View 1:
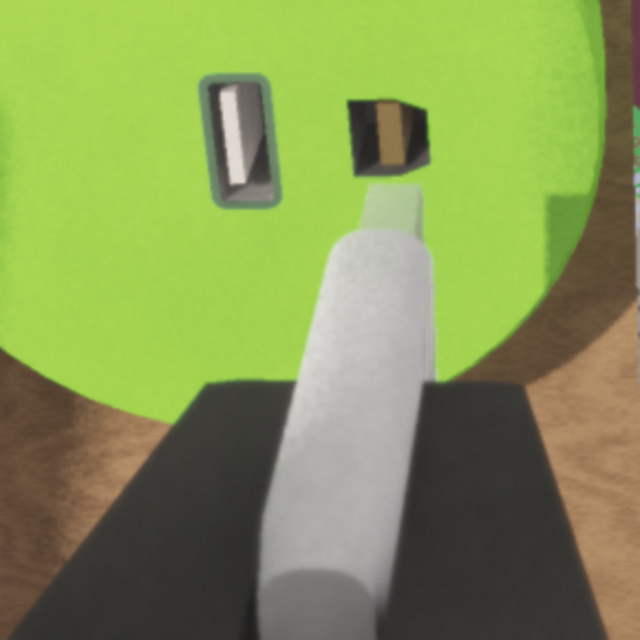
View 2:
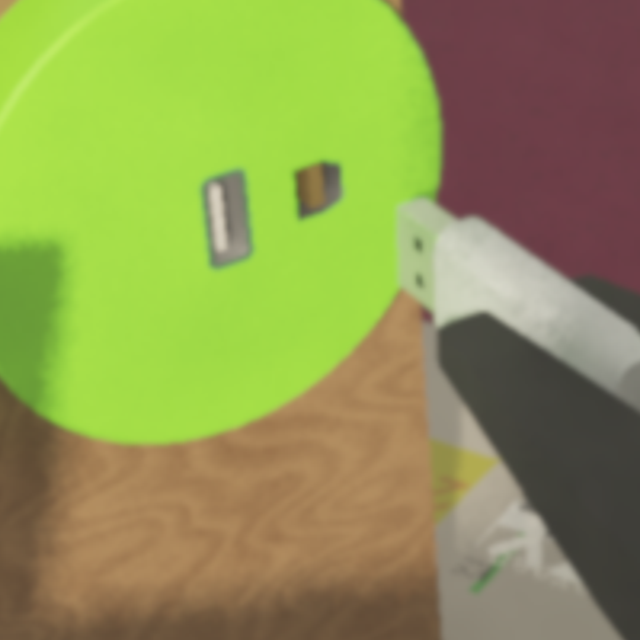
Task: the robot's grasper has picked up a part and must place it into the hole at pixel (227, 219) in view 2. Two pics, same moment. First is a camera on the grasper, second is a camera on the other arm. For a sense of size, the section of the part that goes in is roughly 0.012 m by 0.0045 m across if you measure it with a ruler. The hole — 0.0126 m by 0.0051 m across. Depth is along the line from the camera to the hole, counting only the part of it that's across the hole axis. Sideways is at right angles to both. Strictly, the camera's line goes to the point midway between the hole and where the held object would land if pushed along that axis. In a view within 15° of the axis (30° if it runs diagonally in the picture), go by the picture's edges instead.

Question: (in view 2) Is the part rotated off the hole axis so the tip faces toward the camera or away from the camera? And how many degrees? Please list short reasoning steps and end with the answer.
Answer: Tip at (411, 240)
30 mm back along its center line: (538, 337)
If it were straight, that would be at (538, 337)
The difference has a component of 0.0 px toward the camera
At about 5.76 px/mm, that's 0.0 / 5.76 = 0.0 mm
Its back end leans asin(0.0 / 30) = 0° that way
=> 0 degrees
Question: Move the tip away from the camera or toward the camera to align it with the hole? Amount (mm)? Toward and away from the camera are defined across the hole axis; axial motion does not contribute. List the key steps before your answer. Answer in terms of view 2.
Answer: View 2: tip at (411, 240), hole at (227, 219)
View 1: tip at (398, 245), hole at (240, 142)
Let g be the gap along the axis, d the offset away from view 2's camera, and s the offset downward in view 2
s ≈ -12.9 mm
In view 2 it looks 20.3 mm out along the axis: 0.6 g + 0.8 d + 0.03 s = 20.3
In view 1 it looks 15.4 mm across the axis (right is positive): 0.89 d - 0.45 s = 15.4
Solving: g = 20.1 mm, d = 10.8 mm
=> toward, 10.8 mm
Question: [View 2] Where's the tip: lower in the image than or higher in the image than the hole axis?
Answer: higher
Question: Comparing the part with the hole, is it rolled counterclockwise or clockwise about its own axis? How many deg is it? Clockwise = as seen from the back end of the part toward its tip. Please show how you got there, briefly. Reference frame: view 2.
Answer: Across its tip, its midline runs from (396, 245) to (425, 236)
Matched to the hole, that would run from (396, 246) to (425, 235)
So it's rolled about 2° clockwise
=> clockwise, 2 degrees
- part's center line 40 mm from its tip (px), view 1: (341, 549)
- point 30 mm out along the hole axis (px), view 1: (176, 308)
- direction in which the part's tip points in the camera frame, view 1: [0.00, -0.39, 0.92]
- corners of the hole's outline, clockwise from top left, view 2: (206, 184), (240, 173), (248, 253), (214, 265)
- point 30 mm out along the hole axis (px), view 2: (336, 311)
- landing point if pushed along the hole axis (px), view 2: (335, 184)
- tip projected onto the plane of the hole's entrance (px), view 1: (417, 140)
